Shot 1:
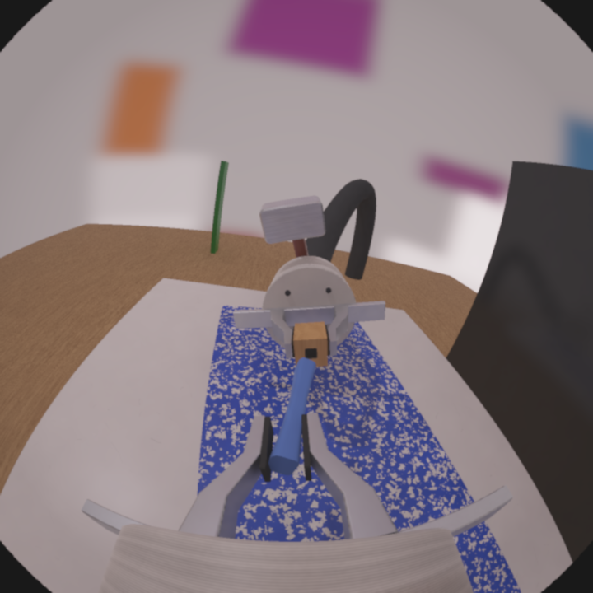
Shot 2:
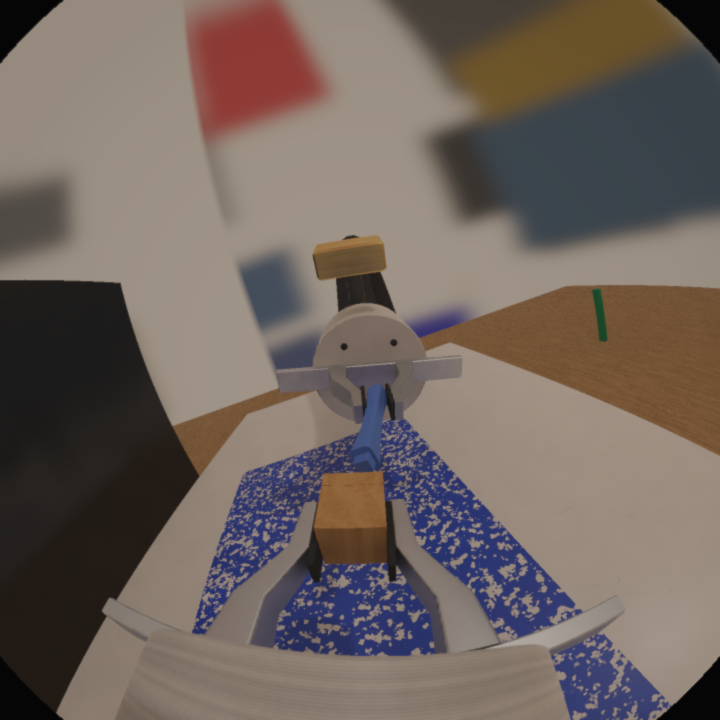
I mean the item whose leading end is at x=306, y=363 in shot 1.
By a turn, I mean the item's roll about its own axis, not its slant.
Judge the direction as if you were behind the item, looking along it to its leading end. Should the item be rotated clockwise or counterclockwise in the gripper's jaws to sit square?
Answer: Counterclockwise
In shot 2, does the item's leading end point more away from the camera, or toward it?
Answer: Toward
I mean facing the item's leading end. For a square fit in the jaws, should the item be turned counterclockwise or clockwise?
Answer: Clockwise
